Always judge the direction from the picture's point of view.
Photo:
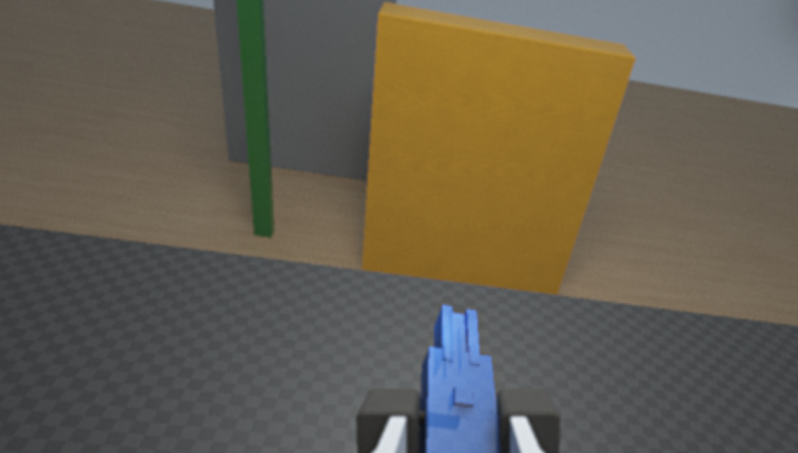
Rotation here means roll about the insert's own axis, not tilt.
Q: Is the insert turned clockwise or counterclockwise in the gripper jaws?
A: clockwise
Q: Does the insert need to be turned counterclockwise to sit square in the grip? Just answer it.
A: yes
